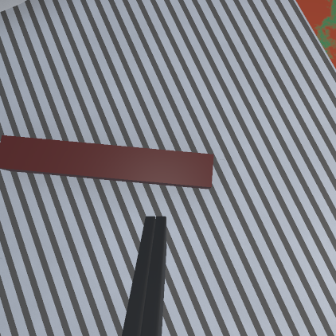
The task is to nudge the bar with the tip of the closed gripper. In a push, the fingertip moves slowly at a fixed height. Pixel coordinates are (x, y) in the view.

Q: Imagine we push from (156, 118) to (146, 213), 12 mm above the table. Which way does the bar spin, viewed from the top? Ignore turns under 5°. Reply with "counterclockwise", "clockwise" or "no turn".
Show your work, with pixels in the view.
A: In the view, it goes mostly down.
The center of mass is at (108, 163).
The push's line passes right of the center of mass.
Pushing down, right of the center of mass, turns it clockwise.
Answer: clockwise
